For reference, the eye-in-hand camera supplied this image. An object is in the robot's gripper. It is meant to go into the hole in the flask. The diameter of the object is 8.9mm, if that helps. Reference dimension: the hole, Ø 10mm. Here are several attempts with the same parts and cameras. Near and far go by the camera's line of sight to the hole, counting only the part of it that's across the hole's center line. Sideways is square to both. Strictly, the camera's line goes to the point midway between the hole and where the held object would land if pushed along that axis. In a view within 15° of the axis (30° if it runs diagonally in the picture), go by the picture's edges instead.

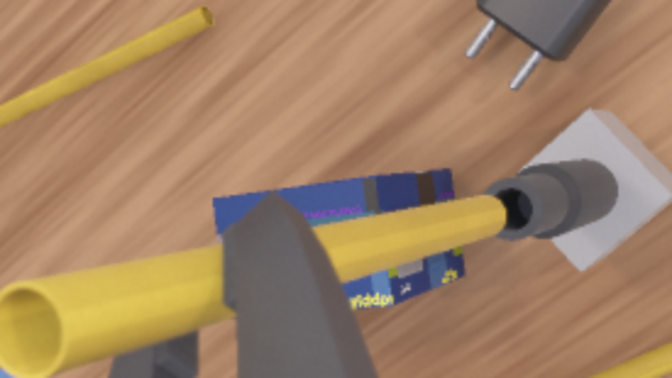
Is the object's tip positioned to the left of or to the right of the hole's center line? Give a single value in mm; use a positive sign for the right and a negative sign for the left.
0
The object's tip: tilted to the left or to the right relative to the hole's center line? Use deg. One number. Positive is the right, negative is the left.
0
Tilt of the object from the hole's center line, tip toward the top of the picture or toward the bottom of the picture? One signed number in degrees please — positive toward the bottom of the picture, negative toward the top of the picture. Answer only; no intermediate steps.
0
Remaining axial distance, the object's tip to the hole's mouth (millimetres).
Unclear when looking along the axis: about 6 to 34 mm. A look from the side would help.

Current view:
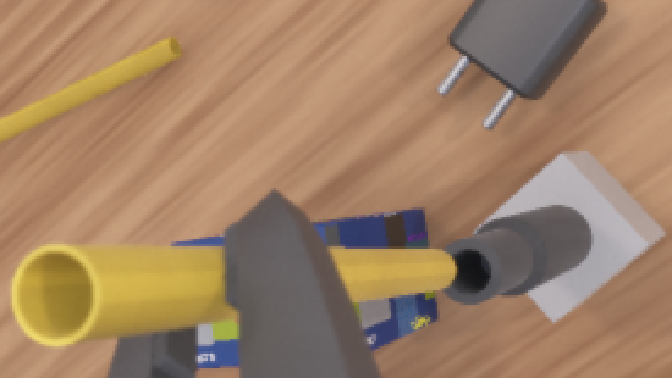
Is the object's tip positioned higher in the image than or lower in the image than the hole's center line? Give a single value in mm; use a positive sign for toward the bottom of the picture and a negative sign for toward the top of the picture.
-3
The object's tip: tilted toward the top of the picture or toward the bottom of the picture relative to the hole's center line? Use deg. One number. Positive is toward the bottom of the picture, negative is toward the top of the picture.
3
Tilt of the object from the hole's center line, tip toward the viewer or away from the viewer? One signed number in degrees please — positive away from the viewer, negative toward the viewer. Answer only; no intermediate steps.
7
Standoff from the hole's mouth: 5 mm

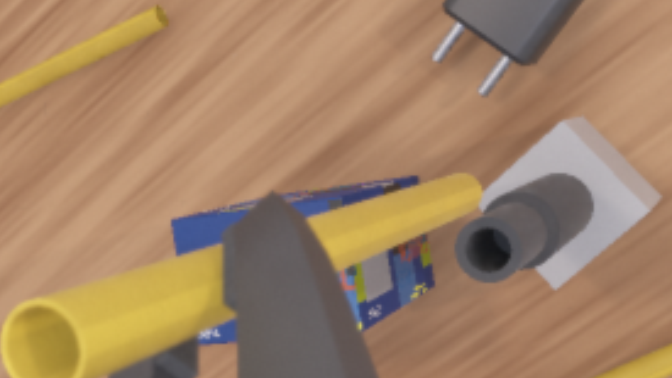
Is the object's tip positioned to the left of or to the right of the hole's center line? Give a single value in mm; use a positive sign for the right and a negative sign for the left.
-5
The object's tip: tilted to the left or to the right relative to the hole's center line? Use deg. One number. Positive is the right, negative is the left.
0
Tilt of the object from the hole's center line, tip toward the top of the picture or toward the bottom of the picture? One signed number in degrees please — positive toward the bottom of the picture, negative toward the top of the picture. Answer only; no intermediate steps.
0
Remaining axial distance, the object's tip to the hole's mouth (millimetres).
Unclear when looking along the axis: about 0 to 15 mm. A look from the side would help.

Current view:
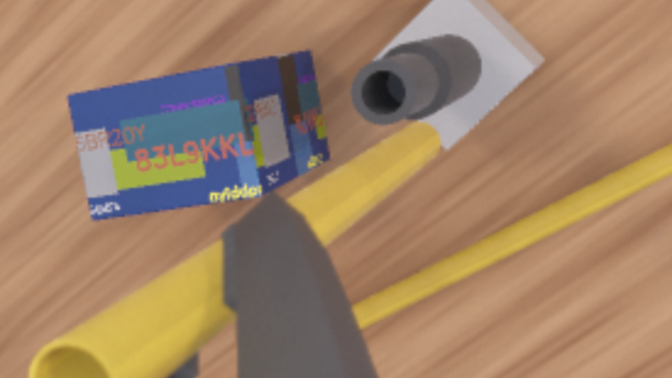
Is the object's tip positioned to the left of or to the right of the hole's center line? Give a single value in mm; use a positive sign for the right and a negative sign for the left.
9
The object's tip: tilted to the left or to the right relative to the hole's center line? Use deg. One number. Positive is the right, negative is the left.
1
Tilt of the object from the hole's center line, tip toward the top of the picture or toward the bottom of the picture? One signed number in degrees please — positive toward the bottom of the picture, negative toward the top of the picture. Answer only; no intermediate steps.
-1
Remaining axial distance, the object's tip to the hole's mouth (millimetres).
Unclear when looking along the axis: about 0 to 15 mm. A look from the side would help.

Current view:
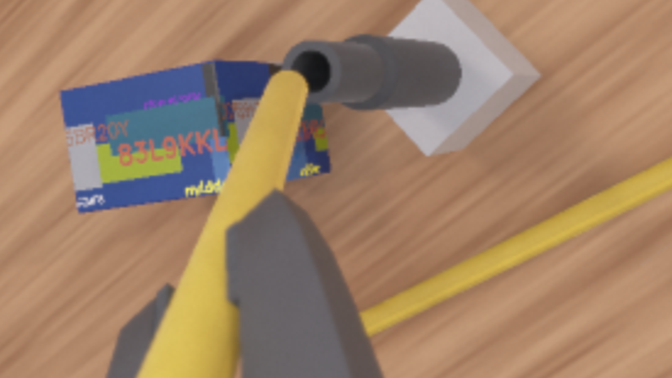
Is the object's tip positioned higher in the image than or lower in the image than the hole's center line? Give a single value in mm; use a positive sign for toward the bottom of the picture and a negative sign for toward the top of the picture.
4
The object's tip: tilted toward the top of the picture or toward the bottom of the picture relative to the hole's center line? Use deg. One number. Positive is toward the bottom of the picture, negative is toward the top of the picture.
-10
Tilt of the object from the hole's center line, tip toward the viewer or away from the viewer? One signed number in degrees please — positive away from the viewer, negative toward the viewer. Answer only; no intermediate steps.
19
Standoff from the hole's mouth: 10 mm

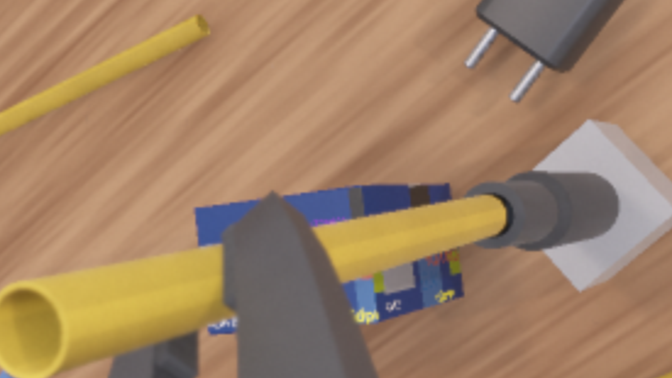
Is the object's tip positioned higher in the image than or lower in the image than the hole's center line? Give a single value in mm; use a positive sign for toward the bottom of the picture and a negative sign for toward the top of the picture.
0
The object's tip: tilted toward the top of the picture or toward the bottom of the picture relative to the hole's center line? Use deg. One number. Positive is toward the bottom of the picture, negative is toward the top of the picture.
-2
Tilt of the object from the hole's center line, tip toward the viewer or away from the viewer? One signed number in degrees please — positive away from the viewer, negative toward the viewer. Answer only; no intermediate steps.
2
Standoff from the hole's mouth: 4 mm

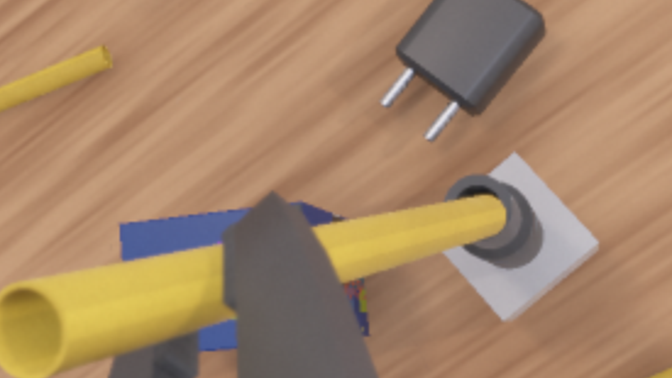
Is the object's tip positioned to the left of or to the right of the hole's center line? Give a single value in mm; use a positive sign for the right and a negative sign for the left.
2
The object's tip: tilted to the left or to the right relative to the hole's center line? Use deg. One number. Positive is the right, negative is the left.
9
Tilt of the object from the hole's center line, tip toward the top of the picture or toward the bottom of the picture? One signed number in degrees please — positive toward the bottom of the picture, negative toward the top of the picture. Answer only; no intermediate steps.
-8
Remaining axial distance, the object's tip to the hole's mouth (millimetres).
Unclear when looking along the axis: about 0 to 12 mm. A look from the side would help.

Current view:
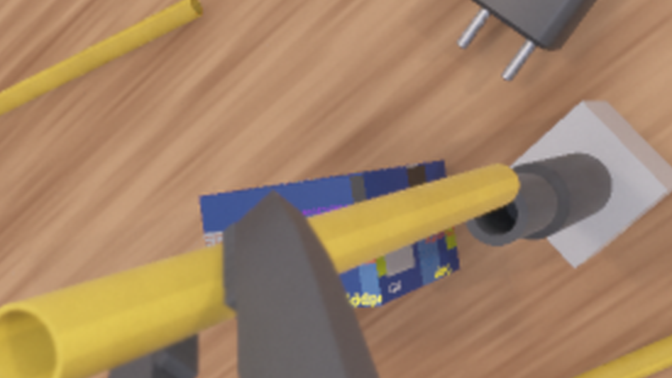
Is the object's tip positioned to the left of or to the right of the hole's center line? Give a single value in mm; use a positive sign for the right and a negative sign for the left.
4
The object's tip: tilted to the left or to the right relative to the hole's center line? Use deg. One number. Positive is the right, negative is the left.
1
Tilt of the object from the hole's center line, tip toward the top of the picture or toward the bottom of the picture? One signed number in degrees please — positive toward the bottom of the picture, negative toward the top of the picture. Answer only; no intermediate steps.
-2
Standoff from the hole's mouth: 15 mm
